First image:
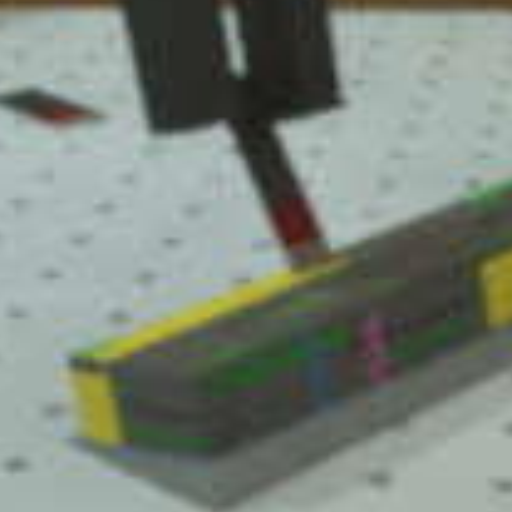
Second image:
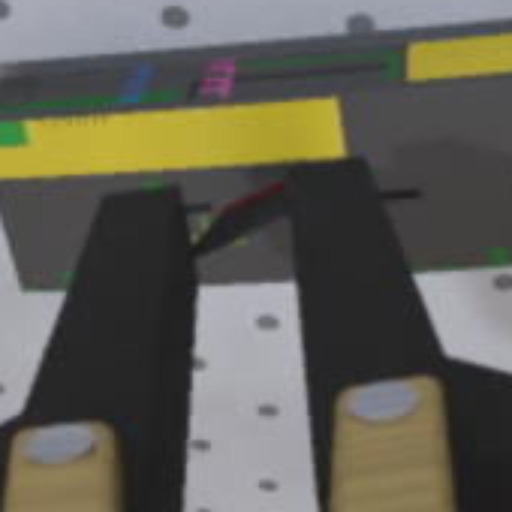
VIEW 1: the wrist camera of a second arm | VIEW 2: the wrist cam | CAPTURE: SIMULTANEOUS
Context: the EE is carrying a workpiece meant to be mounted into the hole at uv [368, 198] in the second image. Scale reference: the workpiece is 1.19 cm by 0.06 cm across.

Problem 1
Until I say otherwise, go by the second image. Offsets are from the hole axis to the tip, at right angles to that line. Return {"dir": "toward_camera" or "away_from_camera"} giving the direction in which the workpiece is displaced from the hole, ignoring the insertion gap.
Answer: {"dir": "toward_camera"}

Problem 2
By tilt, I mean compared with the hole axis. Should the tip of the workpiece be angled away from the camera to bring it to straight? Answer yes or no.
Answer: no

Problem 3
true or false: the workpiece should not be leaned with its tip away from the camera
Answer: true

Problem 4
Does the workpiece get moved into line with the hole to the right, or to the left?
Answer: right

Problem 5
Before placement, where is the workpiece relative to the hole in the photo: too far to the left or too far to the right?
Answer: It's too far to the left.

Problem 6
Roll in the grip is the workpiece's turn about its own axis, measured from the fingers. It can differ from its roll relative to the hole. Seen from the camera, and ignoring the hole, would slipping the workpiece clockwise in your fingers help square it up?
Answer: Yes

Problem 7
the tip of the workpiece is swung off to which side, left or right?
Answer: right

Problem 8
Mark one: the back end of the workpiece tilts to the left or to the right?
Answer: left

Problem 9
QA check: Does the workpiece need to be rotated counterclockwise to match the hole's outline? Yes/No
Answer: No

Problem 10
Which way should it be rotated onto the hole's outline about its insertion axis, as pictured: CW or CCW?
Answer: CW
